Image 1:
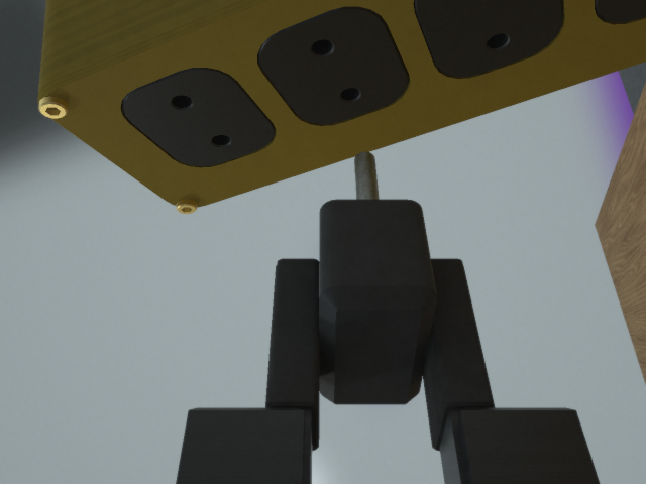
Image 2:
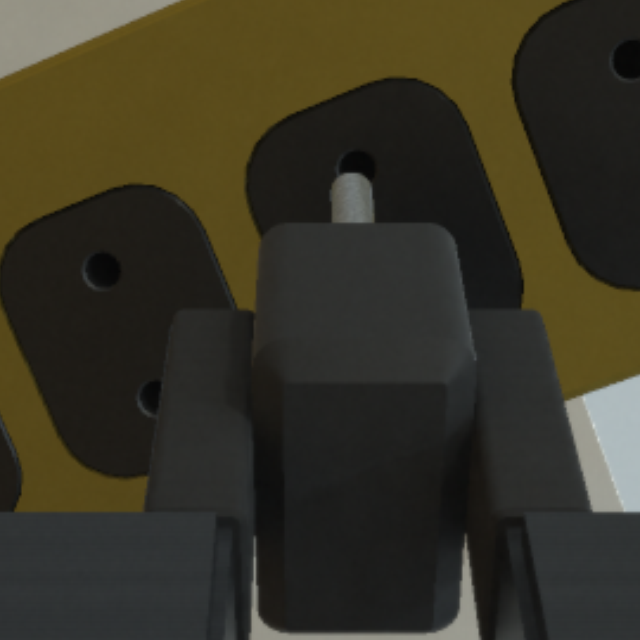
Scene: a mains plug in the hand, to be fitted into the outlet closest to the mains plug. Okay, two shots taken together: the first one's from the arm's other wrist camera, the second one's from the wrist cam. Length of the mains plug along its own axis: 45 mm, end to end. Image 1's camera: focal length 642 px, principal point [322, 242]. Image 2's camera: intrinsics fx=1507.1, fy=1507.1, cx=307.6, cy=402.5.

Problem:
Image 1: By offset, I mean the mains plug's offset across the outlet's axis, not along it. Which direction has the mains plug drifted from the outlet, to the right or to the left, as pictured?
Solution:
It has drifted to the right.
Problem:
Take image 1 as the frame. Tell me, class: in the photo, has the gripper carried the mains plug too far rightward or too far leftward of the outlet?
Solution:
It has carried it too far rightward.
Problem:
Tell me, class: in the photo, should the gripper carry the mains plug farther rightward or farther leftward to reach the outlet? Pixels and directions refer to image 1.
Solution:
It should carry it farther leftward.
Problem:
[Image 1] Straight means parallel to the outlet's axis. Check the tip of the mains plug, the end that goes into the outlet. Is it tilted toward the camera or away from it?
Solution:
Away from it
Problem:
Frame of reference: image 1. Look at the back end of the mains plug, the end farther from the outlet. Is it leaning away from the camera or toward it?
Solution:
Toward it
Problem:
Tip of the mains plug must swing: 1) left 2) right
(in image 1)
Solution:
1
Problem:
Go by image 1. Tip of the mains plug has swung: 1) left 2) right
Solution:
2
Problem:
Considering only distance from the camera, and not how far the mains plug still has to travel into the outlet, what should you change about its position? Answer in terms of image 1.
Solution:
Move it closer to the camera
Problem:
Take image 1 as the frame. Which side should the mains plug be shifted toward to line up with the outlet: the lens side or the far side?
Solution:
the lens side
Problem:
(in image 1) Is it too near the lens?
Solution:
No
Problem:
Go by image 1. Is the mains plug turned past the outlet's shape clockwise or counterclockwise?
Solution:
clockwise
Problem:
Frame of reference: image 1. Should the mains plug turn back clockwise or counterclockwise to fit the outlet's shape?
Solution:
counterclockwise
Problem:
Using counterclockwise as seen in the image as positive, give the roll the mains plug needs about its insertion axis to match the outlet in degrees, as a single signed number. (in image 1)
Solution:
23
